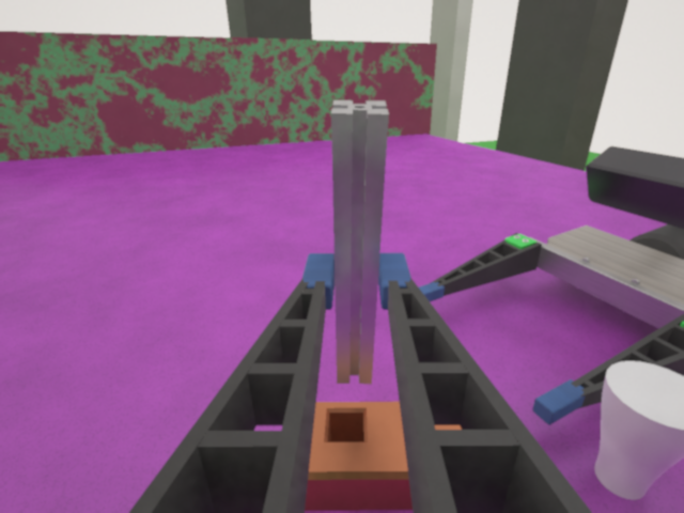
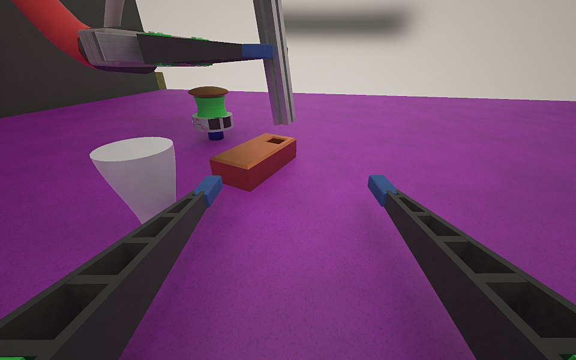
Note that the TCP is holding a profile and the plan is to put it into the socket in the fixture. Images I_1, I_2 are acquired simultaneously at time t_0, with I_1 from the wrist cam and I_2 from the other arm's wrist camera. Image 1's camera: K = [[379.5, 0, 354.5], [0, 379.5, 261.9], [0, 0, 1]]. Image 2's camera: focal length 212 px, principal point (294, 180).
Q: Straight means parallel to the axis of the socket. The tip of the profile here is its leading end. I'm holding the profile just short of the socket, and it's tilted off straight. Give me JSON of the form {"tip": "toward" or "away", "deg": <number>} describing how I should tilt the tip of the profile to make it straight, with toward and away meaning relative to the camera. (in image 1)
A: {"tip": "toward", "deg": 9}
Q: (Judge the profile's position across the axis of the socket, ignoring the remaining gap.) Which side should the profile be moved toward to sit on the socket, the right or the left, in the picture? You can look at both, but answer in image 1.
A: left
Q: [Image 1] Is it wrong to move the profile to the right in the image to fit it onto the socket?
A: Yes
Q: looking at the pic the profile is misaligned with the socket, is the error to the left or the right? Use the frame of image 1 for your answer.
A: to the right
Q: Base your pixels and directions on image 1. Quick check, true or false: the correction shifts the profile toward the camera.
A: True
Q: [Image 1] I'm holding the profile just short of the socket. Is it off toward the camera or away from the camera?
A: It's off away from the camera.
